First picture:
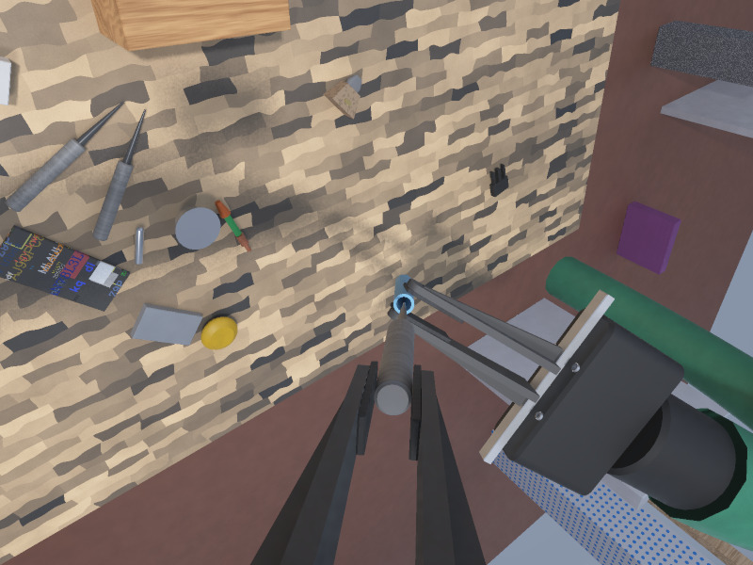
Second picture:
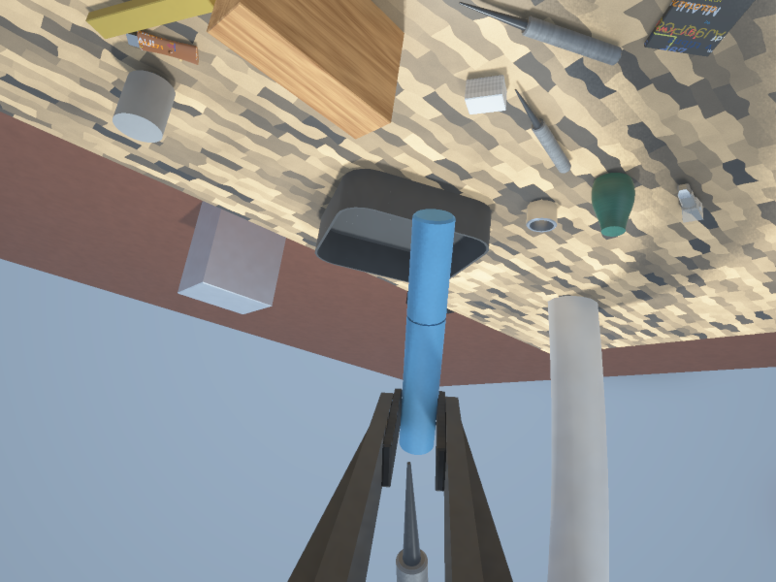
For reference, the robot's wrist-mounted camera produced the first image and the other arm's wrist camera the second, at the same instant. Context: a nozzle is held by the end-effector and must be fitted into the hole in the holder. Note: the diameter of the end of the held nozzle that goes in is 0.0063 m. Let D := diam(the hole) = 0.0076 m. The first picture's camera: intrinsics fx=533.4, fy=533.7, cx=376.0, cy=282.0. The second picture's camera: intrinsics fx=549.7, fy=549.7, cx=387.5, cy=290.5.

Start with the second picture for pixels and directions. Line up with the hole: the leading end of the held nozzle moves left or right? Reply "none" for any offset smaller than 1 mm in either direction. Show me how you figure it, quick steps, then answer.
Leading end at (408, 463), hole at (416, 442)
Gap along the axis ≈ 9.3 mm
Pushed straight in, it lands at (410, 439)
Its miss has a component of 6.2 px left
Scale that way ≈ 3.3 px/mm
Offset = 6.2 / 3.3 = 1.9 mm
=> Right

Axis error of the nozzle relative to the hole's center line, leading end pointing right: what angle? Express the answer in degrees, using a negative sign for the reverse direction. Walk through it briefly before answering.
Leading end at (408, 463)
50 mm back along its center line: (412, 572)
If it were straight, that would be at (401, 570)
The difference has a component of 11.1 px right
At about 2.85 px/mm, that's 11.1 / 2.85 = 3.9 mm
Its back end leans asin(3.9 / 50) = 4° that way, so its leading end points left
=> -4

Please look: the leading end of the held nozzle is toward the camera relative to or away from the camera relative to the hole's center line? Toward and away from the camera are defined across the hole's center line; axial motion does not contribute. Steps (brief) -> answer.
Leading end at (408, 463), hole at (416, 442)
Gap along the axis ≈ 9.3 mm
Pushed straight in, it lands at (410, 439)
Its miss has a component of 2.2 px away from the camera
Scale that way ≈ 2.24 px/mm
Offset = 2.2 / 2.24 = 1.0 mm
=> Away
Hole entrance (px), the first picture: (403, 304)
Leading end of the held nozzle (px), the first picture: (404, 303)
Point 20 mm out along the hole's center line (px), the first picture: (403, 312)
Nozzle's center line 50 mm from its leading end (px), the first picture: (400, 336)
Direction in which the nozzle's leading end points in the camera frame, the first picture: [0.08, -0.22, 0.97]
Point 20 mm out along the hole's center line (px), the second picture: (412, 491)
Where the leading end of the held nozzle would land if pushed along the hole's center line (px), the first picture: (404, 300)
